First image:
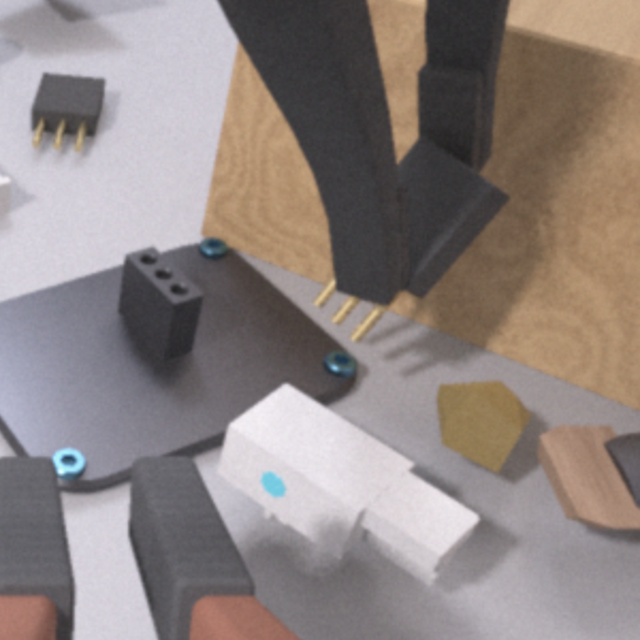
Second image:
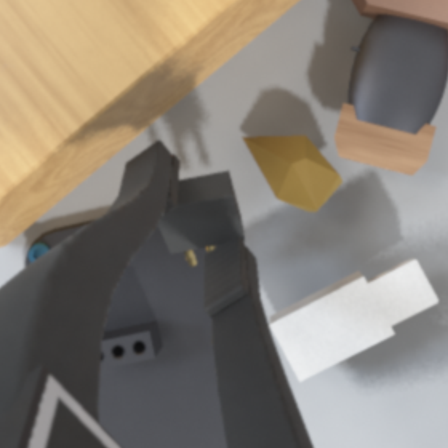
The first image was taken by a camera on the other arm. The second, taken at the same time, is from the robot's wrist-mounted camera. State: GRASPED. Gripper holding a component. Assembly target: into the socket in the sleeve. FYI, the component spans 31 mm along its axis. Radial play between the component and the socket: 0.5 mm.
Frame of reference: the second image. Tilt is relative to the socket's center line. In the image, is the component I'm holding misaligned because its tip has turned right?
Yes

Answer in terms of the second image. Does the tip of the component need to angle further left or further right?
Further left

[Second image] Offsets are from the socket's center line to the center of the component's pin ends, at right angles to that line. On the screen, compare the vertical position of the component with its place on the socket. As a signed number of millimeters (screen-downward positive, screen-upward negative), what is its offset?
-22.3 mm

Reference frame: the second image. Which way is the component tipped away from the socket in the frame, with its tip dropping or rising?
dropping

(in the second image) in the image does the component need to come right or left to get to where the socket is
left

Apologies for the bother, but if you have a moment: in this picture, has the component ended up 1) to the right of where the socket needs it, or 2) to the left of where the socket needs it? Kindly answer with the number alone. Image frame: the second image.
1

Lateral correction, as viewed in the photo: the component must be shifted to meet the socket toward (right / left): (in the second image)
Left
